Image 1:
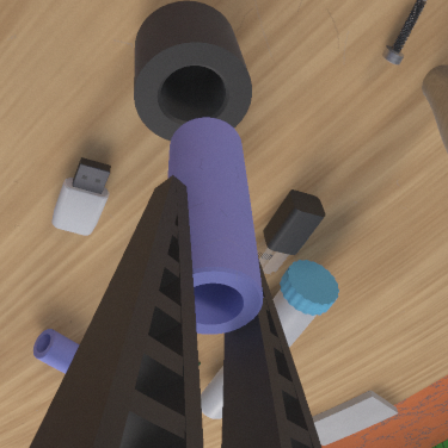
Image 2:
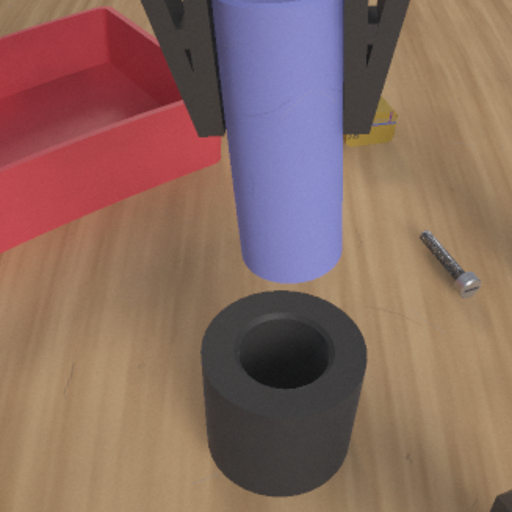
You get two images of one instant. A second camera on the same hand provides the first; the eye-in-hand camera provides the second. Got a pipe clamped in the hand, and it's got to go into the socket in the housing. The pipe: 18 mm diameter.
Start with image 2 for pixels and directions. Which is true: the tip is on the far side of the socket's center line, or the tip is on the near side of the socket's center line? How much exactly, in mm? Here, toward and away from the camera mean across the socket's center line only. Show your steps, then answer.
Image 2: tip at (291, 248), socket at (284, 349)
Image 1: tip at (205, 149), socket at (193, 96)
Let g be the gap along the axis, d the offset away from image 2's camera, and s the offset to the right in image 2
s ≈ -0.1 mm
In image 2 it looks 18.2 mm out along the axis: 0.65 g + 0.76 d = 18.2
In image 1 it looks 13.4 mm out along the axis: 0.52 g - 0.47 d + 0.71 s = 13.4
Solving: g = 26.8 mm, d = 1.0 mm
So: 1.0 mm to the far side
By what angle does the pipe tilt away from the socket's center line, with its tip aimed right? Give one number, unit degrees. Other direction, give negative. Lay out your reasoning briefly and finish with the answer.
Tip at (291, 248)
30 mm back along its center line: (283, 104)
If it were straight, that would be at (304, 104)
The difference has a component of 20.7 px left
At about 6.64 px/mm, that's 20.7 / 6.64 = 3.1 mm
Its back end leans asin(3.1 / 30) = 6° that way, so its tip points right
So: 6
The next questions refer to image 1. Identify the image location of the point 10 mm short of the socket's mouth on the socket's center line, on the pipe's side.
(196, 114)
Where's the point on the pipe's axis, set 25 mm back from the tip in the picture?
(208, 213)
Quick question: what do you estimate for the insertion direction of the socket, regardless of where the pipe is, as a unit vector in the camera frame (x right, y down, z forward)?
[-0.03, -0.56, 0.83]
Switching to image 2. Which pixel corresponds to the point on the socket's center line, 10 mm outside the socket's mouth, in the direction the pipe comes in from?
(286, 316)
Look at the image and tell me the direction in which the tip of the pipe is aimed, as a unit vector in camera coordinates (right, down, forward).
[0.00, 0.56, 0.83]
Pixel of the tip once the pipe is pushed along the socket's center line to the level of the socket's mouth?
(284, 345)
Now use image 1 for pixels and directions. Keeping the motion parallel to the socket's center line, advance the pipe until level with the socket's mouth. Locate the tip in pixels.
(196, 93)
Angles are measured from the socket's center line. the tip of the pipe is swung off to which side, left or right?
right
